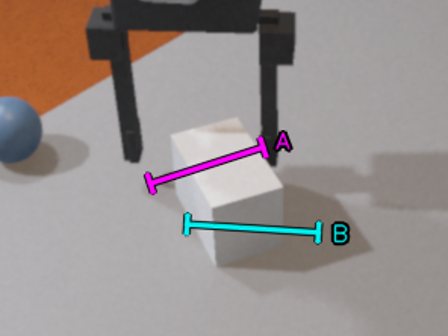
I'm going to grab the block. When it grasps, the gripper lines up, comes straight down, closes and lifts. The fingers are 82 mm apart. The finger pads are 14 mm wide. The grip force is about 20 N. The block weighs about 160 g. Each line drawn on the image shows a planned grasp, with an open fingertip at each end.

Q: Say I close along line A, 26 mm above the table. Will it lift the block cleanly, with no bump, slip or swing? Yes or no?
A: Yes
